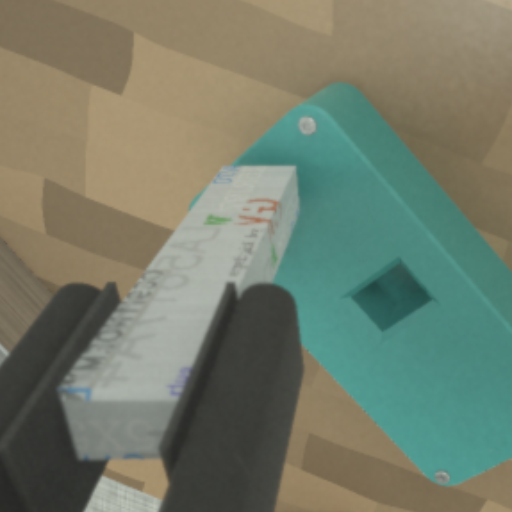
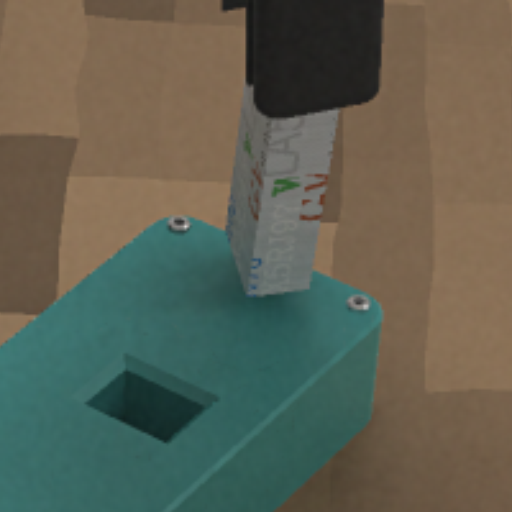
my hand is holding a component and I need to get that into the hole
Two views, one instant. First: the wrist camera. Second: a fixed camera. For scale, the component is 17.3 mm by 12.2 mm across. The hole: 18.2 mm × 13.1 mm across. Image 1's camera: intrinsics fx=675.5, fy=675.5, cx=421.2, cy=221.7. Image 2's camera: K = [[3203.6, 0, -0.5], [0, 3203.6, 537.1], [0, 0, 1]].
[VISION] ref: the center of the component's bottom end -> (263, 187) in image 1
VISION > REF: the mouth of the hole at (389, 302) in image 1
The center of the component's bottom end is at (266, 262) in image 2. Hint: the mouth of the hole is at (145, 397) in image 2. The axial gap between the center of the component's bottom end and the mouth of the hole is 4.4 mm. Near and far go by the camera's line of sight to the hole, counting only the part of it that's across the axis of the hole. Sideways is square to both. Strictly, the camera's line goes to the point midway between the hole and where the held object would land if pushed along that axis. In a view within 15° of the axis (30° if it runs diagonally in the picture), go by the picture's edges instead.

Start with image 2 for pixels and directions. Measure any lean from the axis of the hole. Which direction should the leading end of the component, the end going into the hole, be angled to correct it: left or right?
right
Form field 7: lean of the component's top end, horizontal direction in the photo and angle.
Right, 2°
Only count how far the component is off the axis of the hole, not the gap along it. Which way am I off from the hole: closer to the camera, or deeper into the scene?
Deeper into the scene.
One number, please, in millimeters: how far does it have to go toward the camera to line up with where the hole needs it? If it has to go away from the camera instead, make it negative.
+38 mm
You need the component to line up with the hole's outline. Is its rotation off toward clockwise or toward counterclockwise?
It's off toward clockwise.
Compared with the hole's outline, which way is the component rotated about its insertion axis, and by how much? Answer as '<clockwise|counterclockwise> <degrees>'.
clockwise 41
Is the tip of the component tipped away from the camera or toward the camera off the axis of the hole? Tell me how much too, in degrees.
Away, 12 deg
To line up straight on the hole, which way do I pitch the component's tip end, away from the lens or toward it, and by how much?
Toward the lens, 12°
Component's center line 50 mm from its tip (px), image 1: (203, 295)
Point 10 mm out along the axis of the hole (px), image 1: (378, 322)
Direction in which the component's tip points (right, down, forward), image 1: [0.00, -0.43, 0.90]
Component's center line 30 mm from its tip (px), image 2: (282, 155)
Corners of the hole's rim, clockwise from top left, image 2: (84, 396), (125, 361), (206, 398), (165, 434)
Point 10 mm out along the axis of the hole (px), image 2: (147, 354)
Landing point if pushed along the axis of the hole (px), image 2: (264, 281)
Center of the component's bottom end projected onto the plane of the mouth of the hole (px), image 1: (270, 181)
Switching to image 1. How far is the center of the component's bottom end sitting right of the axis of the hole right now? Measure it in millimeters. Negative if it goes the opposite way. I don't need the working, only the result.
-43
